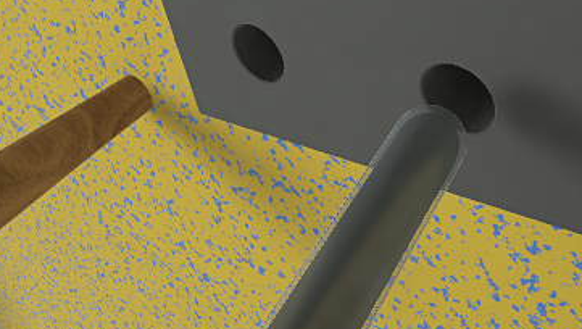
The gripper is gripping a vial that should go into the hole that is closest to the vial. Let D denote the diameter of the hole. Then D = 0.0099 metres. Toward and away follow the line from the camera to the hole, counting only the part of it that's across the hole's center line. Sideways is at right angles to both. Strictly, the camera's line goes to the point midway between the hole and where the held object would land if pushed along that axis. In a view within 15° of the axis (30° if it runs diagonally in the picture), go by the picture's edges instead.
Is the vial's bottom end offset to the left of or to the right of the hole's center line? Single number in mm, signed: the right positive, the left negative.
0
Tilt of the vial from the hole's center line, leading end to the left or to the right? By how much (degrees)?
8° left
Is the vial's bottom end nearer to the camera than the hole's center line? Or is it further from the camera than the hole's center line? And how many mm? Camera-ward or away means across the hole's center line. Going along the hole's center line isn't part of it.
4 mm nearer
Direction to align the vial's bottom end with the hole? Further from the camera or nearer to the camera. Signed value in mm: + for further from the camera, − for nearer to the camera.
4
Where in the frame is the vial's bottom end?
(444, 118)
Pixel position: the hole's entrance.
(456, 100)
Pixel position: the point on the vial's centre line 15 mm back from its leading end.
(382, 218)
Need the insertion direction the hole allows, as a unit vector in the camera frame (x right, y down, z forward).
[0.60, -0.46, 0.66]
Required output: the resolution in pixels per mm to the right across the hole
8.4
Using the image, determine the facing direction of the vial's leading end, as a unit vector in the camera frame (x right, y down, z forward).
[0.49, -0.57, 0.66]
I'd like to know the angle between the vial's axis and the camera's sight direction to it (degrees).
50
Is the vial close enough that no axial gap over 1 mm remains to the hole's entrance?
No
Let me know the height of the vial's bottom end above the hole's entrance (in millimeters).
7
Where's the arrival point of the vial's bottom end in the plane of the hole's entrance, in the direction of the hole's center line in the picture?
(474, 85)
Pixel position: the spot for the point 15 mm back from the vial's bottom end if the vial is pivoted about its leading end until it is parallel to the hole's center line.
(367, 202)
